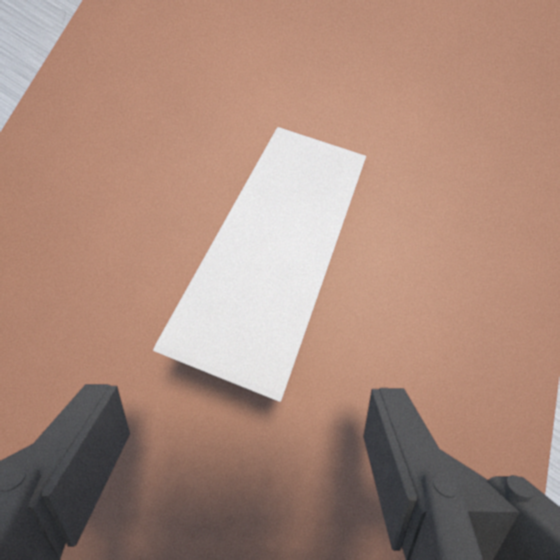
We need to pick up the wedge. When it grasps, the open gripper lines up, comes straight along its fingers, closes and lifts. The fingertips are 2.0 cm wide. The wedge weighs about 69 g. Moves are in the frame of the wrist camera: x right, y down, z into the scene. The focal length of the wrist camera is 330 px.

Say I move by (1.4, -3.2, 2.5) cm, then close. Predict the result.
A finger hits the wedge on the way in.
